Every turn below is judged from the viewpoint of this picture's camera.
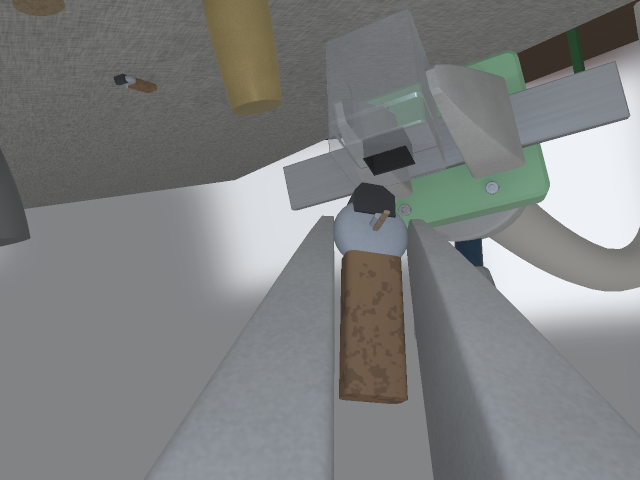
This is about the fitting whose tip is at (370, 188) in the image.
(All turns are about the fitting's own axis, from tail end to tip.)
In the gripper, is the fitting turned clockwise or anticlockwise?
clockwise
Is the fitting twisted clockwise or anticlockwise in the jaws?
clockwise
